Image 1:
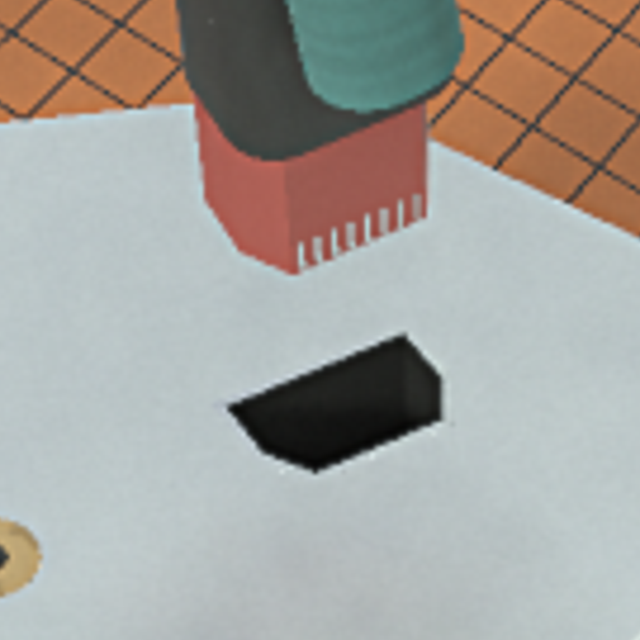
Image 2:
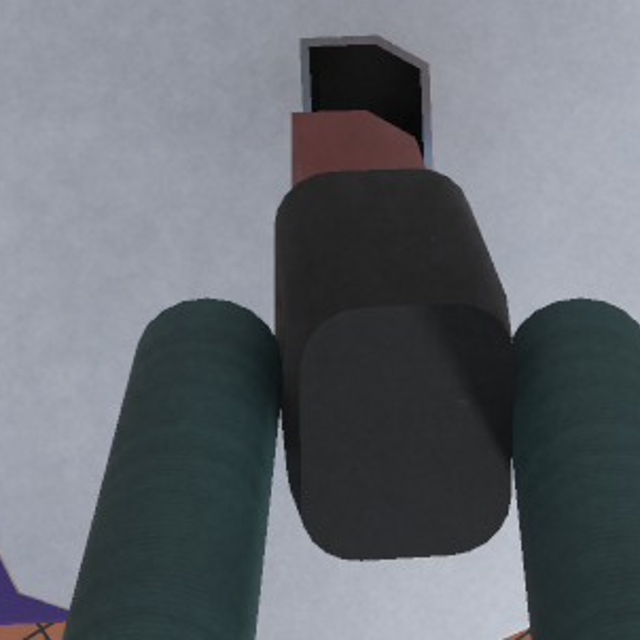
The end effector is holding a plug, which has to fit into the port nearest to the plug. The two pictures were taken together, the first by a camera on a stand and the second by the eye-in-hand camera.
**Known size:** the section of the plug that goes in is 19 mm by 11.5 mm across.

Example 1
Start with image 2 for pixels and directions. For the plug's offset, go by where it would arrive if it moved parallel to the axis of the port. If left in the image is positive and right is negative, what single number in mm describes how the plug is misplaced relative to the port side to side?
+1.0 mm

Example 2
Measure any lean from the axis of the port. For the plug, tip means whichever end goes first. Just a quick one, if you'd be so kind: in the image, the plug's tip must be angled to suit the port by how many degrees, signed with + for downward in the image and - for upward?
+5°

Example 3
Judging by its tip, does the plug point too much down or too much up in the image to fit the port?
up

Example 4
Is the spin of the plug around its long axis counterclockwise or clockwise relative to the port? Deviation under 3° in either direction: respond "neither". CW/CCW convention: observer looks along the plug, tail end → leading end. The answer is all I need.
neither

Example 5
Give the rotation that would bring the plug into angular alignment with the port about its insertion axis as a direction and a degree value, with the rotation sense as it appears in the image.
anticlockwise 2 deg

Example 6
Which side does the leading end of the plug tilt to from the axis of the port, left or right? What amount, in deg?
left, 6°
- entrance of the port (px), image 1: x=347, y=407
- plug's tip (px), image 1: x=329, y=204
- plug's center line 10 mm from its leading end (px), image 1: x=323, y=130
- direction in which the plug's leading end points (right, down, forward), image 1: [0.13, 0.69, 0.71]
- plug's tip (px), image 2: x=353, y=206
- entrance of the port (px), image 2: x=367, y=132
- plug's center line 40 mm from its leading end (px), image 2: x=403, y=416
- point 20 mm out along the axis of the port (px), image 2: x=364, y=186
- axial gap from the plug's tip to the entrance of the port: 24.6 mm
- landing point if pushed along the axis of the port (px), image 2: x=358, y=137
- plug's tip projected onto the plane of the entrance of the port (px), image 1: x=336, y=403

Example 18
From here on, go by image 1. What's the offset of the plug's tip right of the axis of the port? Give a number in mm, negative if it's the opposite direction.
-0.9

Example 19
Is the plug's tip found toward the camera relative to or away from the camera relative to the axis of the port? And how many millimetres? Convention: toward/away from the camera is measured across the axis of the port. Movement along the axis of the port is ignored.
away, 0.7 mm

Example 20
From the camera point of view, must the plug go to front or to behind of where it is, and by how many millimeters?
To front, 0.7 mm
